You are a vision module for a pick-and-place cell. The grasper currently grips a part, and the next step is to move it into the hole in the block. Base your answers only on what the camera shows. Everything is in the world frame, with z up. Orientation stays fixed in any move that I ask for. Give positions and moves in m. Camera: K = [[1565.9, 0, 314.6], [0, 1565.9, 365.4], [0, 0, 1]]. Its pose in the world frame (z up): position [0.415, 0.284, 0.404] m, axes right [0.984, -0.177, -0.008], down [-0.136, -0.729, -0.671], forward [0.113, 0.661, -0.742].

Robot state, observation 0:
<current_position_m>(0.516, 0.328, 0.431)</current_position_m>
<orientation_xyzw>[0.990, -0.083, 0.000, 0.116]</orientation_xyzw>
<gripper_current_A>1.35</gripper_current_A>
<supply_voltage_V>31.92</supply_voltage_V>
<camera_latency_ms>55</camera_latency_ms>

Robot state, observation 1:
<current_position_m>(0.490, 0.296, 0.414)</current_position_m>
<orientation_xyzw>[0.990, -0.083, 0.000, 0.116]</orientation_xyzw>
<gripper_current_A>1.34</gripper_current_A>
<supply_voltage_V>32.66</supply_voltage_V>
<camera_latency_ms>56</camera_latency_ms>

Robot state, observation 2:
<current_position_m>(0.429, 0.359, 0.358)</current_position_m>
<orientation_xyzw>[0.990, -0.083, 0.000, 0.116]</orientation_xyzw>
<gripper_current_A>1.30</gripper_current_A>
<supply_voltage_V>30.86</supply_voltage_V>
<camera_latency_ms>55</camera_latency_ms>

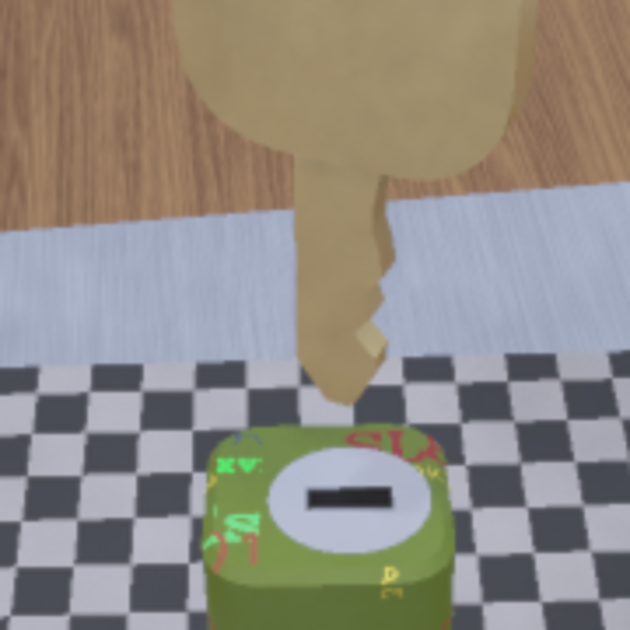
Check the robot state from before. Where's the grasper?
(0.429, 0.359, 0.358)
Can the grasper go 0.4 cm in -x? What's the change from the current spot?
(-0.004, 0.000, 0.000)
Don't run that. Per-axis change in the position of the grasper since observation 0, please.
(-0.087, 0.031, -0.073)
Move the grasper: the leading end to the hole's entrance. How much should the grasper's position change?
(0.001, 0.001, -0.013)
